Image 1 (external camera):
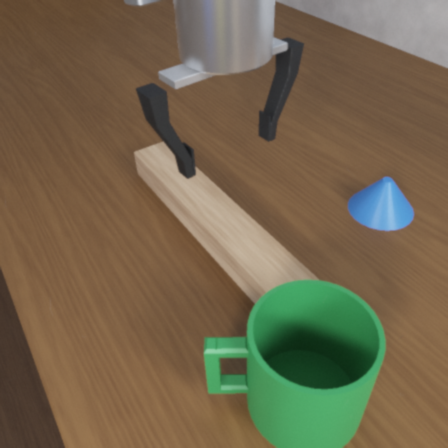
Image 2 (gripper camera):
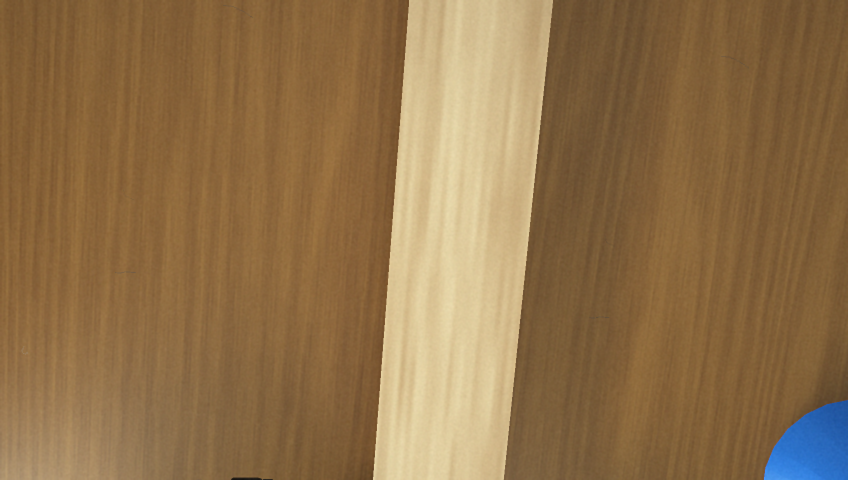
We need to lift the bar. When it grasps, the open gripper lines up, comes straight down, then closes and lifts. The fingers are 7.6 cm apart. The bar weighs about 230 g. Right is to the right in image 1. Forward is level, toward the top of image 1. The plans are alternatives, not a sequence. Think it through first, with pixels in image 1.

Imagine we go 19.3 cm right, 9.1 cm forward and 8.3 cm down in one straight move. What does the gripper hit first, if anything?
Path of the gripper's tip: (229, 154) to (404, 167)
Height above the table: 11.1 cm to 2.8 cm
After 21.4 cm, a finger hits the cone at (378, 182).
Answer: The cone

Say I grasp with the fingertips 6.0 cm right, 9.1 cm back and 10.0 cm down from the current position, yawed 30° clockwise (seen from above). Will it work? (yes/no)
Open fingertips: (259, 319) and (348, 309)
Their height above the table: 1.1 cm
Way in: clear.
The fingers overlap it by 2.1 cm from their tips.
They only catch its edge, so the first finger pushes it aside.
Answer: no
